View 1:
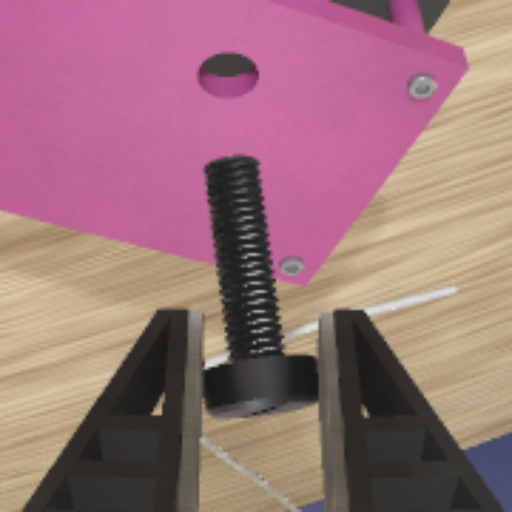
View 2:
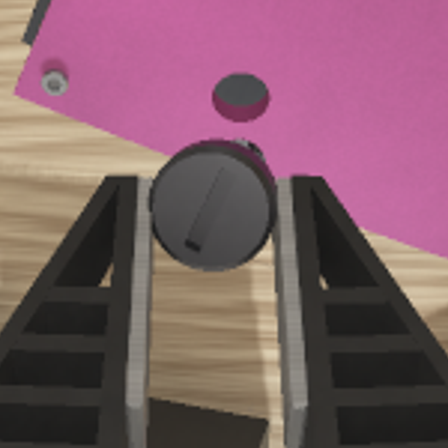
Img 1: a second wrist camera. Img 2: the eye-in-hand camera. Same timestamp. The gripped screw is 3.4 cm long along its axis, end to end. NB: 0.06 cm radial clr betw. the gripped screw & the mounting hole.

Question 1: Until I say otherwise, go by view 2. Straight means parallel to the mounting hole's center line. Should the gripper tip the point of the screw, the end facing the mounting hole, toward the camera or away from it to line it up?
Toward the camera

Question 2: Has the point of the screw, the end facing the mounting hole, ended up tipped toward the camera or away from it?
Away from it

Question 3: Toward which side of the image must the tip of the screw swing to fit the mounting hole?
Left

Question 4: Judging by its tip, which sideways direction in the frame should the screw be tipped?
Left
